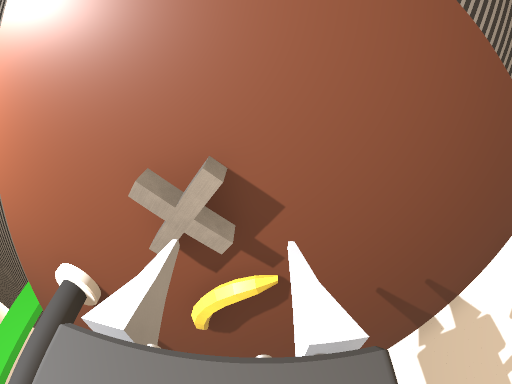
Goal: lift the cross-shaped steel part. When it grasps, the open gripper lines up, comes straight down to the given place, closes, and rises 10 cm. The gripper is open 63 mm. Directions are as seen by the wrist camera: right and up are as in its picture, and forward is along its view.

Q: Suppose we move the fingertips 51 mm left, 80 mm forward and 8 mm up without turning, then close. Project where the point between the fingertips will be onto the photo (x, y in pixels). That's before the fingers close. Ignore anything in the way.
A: (185, 215)

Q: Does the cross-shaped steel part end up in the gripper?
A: Yes
